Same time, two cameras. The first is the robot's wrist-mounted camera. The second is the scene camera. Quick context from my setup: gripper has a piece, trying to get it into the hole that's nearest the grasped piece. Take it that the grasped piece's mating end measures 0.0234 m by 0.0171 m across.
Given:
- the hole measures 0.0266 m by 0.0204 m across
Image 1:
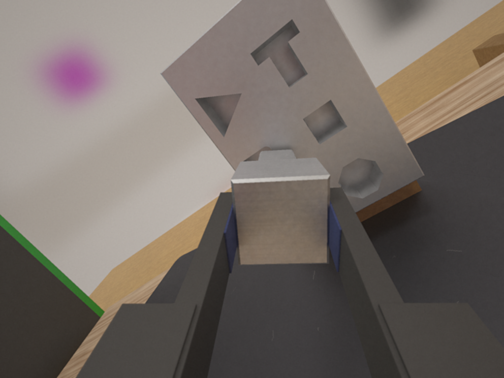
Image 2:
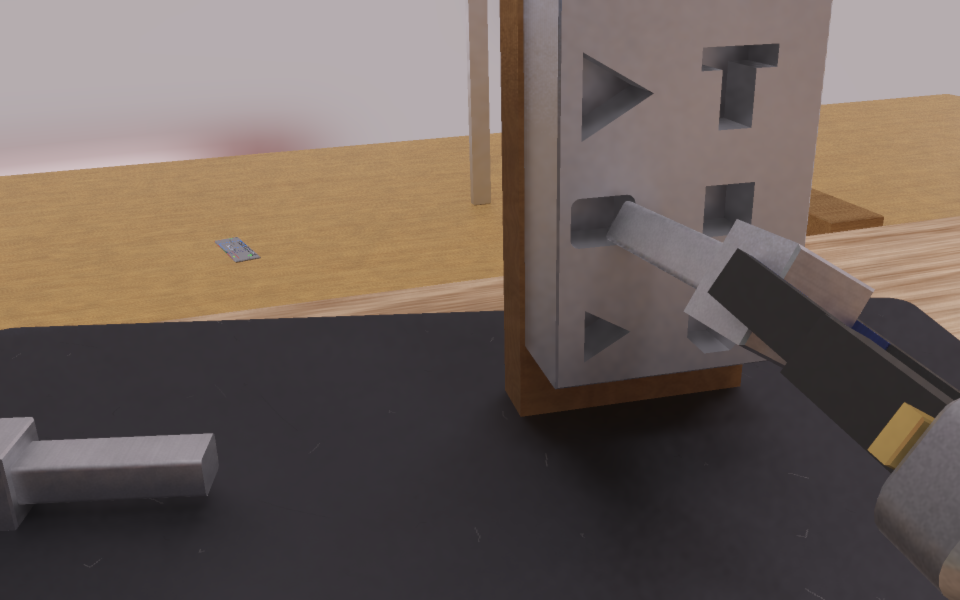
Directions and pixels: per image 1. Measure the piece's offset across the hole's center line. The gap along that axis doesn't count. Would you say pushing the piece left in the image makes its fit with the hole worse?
No

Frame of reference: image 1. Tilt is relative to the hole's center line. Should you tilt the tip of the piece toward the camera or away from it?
toward

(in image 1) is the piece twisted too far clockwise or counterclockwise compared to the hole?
clockwise

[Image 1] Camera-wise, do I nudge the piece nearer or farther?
farther

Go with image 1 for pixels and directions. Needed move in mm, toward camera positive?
-6.5 mm
